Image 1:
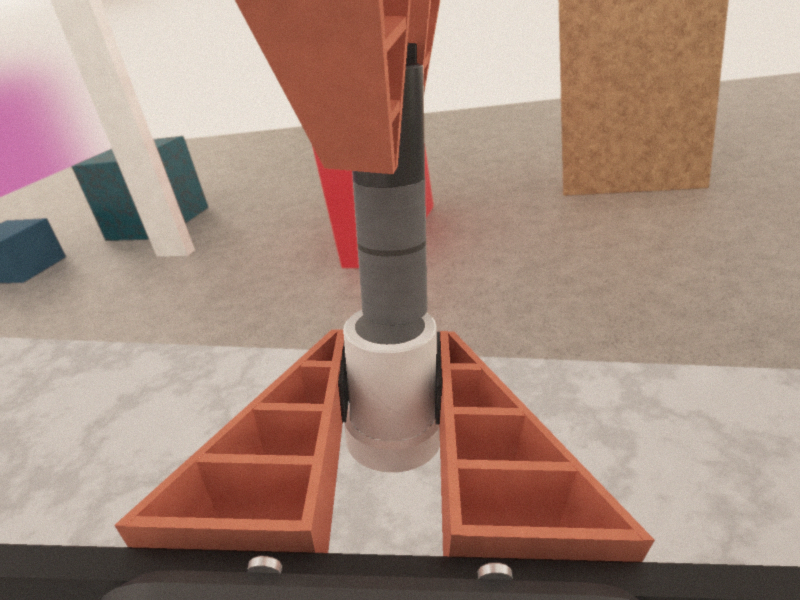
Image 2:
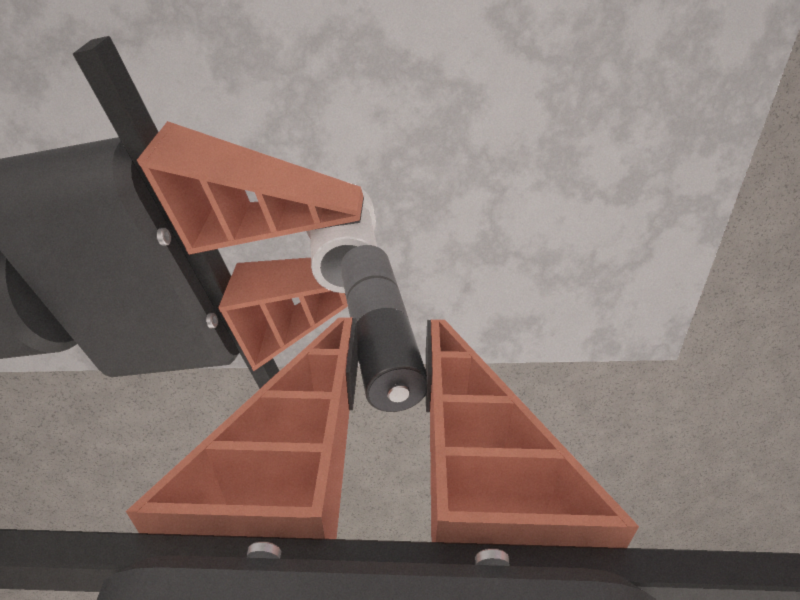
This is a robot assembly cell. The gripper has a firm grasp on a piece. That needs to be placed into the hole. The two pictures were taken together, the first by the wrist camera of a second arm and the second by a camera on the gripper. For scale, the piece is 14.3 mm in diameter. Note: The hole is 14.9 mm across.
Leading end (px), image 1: (394,310)
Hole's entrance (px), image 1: (389,325)
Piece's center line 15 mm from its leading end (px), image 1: (392,246)
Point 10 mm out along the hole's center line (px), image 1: (388,283)
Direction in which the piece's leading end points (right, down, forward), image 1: [0.04, 0.90, 0.43]
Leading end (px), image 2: (364,265)
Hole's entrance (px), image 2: (346,266)
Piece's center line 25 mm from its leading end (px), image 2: (379,319)
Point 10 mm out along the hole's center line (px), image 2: (349,287)
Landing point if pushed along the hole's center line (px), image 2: (364,264)
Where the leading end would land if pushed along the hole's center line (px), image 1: (394,312)
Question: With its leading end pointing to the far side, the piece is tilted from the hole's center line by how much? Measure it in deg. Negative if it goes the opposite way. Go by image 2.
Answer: +1
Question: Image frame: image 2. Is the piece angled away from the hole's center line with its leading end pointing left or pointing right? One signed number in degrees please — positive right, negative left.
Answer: -3
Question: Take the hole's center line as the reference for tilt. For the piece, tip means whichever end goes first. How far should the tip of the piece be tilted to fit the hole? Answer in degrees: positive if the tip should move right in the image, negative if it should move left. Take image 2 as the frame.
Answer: +3°
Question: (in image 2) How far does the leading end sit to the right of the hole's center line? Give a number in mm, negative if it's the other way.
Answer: +5.3
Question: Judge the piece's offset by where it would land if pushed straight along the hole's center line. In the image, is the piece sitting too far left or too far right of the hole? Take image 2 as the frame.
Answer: Right
